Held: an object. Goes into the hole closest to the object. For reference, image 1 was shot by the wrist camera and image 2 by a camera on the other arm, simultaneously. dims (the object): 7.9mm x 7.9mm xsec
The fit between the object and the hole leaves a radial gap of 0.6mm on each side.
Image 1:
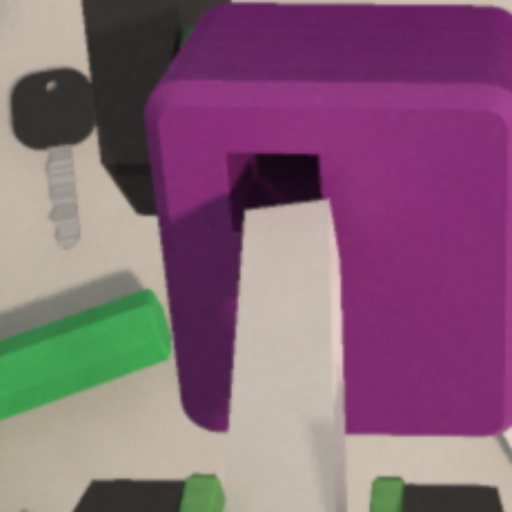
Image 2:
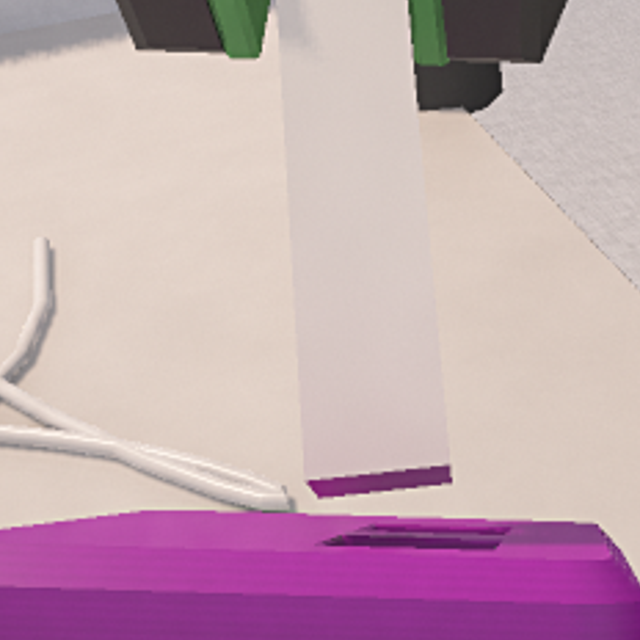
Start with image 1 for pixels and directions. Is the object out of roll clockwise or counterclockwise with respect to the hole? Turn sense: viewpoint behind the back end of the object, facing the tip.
counterclockwise
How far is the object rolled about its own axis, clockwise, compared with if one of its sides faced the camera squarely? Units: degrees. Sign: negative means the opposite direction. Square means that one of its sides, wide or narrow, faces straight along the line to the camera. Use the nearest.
-9.3
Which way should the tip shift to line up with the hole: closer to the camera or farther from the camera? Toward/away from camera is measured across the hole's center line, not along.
closer
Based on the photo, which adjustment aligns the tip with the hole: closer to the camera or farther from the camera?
closer
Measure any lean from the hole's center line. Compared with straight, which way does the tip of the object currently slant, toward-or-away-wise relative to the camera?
Toward the camera
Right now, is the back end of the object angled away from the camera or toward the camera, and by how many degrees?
Away from the camera, 4.7 degrees
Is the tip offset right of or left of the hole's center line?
right
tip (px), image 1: x=293, y=236
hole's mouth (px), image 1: x=274, y=194
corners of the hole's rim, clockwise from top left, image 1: x=224, y=154, x=317, y=155, x=322, y=234, x=232, y=233
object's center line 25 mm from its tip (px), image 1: x=289, y=452
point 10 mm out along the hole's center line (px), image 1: x=253, y=253
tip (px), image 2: x=382, y=482
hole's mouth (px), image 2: x=413, y=542
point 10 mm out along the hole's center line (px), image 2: x=422, y=358
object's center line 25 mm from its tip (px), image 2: x=351, y=79
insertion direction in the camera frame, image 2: [-0.03, 0.98, -0.19]
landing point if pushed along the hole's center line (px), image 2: x=379, y=538
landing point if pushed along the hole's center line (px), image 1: x=298, y=218
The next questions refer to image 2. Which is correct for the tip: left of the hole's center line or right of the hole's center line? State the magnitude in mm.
left, 1.9 mm
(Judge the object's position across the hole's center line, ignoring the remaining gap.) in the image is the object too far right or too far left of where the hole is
too far left
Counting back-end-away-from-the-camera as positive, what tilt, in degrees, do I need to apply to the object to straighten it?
-9.0 degrees
